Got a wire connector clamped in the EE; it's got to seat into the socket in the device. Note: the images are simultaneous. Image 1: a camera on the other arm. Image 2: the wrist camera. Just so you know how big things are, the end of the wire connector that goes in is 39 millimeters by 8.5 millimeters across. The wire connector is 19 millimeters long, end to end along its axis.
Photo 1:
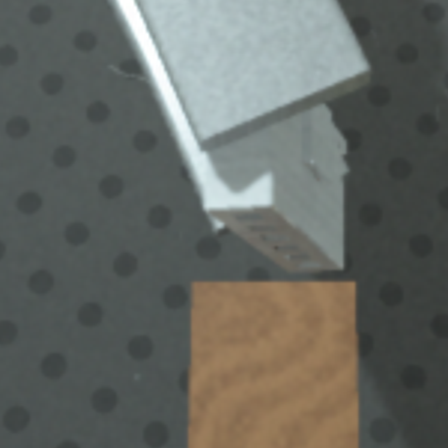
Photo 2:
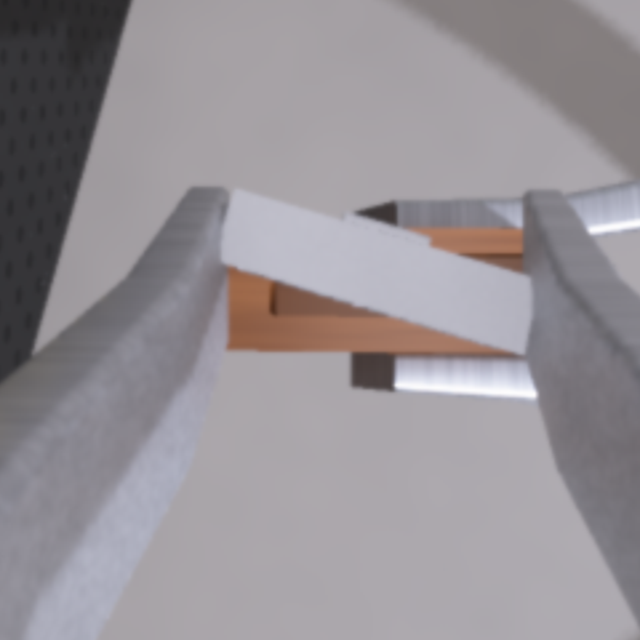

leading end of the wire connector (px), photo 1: (281, 243)
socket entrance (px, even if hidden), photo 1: (278, 325)
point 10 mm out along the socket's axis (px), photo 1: (278, 246)
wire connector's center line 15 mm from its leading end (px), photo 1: (281, 133)
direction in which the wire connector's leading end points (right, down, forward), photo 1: [0.00, 0.93, -0.35]
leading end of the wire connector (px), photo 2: (375, 277)
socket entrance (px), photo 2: (400, 284)
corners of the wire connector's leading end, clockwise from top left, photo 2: (254, 208), (516, 287), (502, 351), (235, 268)
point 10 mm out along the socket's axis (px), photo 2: (398, 281)
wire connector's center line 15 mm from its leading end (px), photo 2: (375, 271)
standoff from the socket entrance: 11 mm
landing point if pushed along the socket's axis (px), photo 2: (378, 281)
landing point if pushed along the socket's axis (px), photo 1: (281, 330)
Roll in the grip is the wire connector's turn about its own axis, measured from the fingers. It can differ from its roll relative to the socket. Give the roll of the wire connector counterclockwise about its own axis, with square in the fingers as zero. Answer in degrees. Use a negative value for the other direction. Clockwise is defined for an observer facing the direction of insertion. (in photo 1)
-15
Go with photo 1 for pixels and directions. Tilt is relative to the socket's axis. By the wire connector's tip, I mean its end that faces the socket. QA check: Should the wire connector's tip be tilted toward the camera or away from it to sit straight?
The tip should be tilted 3° toward the camera.
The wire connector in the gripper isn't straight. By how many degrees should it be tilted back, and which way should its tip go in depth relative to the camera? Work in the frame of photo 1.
3°, tip toward the camera
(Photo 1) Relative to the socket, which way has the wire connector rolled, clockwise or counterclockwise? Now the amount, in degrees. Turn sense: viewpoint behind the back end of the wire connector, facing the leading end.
clockwise, 15 deg
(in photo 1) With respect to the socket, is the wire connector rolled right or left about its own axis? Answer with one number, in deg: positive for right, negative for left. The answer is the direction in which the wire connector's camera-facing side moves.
-15
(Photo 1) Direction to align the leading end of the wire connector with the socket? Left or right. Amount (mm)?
0 mm
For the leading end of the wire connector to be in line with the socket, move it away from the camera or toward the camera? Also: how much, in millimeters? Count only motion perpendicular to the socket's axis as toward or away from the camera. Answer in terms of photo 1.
toward, 3 mm
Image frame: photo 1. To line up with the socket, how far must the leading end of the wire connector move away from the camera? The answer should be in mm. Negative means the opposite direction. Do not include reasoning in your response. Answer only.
-3
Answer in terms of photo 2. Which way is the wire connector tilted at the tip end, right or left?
Left
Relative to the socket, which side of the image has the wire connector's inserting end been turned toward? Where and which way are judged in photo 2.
Left
